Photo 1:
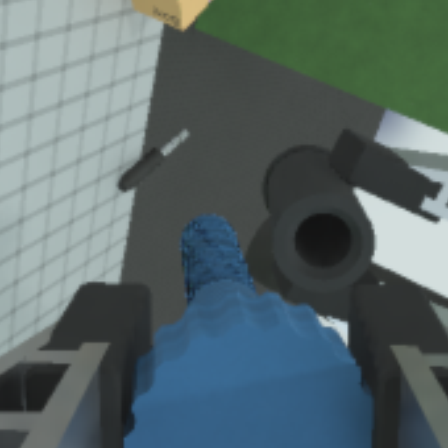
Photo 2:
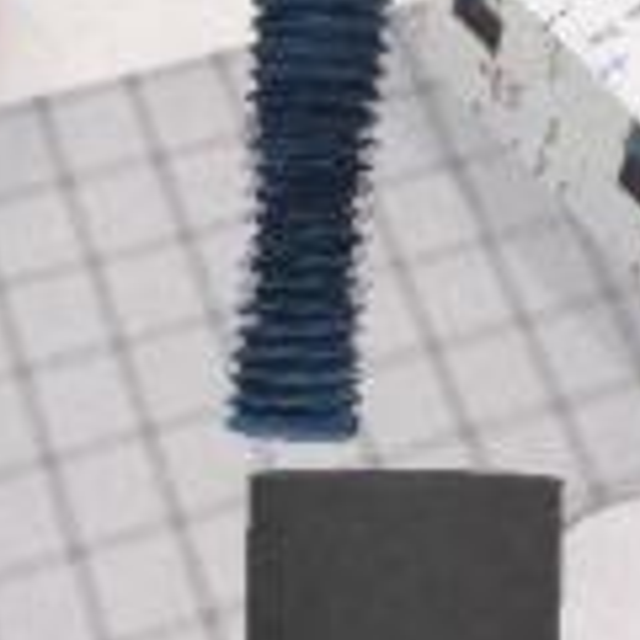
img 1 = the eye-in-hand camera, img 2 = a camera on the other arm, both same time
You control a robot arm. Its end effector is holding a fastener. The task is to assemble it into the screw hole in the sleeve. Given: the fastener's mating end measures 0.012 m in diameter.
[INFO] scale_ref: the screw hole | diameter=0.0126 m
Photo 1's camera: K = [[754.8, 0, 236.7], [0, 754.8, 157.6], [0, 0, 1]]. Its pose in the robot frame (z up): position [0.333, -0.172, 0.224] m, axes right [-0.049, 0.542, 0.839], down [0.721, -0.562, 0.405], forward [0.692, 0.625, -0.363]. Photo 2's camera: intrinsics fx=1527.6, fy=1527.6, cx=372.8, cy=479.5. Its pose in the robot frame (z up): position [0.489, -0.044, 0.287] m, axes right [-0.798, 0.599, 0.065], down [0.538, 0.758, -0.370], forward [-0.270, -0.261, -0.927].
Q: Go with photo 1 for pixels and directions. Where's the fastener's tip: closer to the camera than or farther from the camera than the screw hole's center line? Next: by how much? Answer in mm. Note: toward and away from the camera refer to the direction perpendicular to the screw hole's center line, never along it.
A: Closer, 3 mm
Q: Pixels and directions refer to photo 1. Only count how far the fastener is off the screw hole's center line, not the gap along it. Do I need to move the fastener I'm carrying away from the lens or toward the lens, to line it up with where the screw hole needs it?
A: I need to move it away from the lens.
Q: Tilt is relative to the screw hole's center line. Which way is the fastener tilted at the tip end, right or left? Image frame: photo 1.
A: Left
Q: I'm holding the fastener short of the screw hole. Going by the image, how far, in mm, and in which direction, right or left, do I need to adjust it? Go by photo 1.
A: 25 mm, right
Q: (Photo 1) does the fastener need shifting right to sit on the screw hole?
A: yes
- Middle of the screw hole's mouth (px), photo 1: x=323, y=243
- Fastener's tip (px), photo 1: x=208, y=240
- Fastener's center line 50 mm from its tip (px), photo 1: x=230, y=339
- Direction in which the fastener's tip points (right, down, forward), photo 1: [-0.10, -0.19, 0.98]
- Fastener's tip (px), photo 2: x=292, y=432
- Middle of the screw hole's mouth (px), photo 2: x=405, y=476
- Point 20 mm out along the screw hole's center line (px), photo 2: x=410, y=188
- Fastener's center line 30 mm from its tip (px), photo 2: x=317, y=70
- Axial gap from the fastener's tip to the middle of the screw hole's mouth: 2 mm
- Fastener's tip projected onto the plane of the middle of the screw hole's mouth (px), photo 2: x=292, y=460
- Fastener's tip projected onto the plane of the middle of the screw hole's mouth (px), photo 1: x=208, y=236
